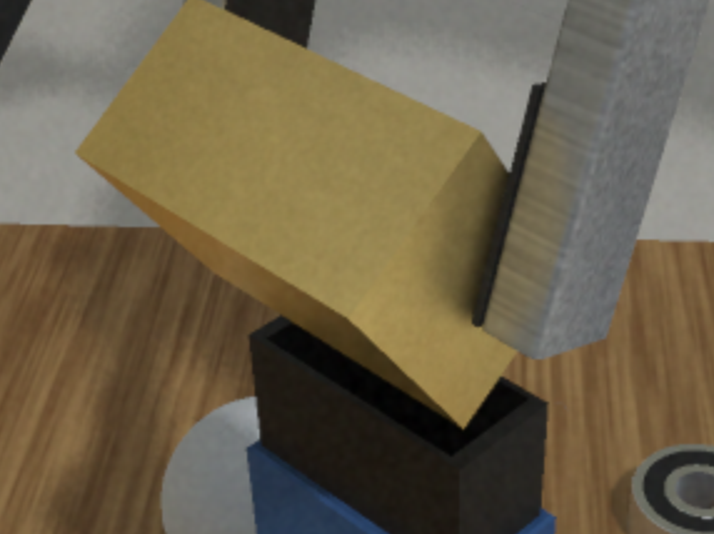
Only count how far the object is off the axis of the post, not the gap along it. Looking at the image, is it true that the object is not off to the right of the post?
Yes
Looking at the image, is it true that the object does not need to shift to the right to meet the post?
No
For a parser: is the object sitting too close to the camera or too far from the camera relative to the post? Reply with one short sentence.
It is too close to the camera.
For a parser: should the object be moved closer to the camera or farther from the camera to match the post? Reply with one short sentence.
It should be moved farther from the camera.
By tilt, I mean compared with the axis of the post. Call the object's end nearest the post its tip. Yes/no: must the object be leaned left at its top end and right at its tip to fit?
no
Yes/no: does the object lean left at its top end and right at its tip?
yes
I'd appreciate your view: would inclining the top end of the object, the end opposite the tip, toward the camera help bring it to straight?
No
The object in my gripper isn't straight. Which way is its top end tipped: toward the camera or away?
Toward the camera.
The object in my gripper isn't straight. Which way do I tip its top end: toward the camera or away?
Away from the camera.
